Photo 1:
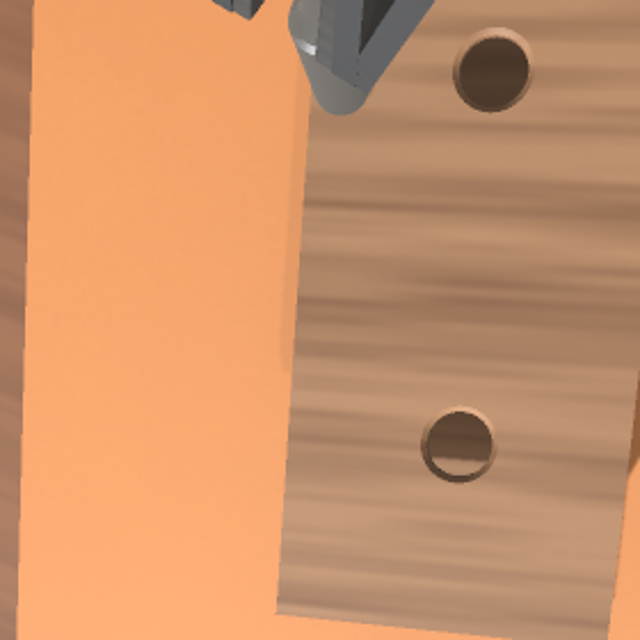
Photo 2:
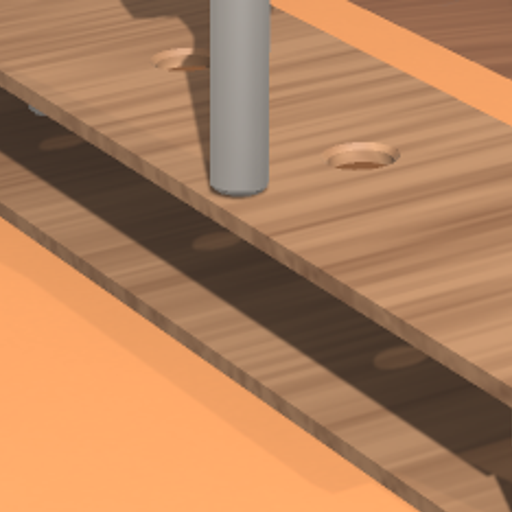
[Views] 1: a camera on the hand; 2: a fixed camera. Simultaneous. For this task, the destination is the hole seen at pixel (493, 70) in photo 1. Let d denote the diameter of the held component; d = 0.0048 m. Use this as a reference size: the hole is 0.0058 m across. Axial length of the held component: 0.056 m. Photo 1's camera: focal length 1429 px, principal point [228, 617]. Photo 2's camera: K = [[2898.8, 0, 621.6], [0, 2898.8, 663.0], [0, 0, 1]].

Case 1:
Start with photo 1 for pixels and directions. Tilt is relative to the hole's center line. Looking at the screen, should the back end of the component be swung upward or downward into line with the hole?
downward
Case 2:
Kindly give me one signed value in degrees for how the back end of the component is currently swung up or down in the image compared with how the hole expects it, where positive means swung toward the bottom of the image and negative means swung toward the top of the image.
-2°
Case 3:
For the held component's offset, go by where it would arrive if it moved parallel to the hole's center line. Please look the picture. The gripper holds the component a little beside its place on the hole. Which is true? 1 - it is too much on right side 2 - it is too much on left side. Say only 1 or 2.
2
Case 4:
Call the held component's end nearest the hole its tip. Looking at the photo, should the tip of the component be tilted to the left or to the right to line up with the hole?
To the right.
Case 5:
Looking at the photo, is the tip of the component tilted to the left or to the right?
To the left.
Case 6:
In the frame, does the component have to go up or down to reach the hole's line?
It has to go up in the frame.
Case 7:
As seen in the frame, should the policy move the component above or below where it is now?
Above
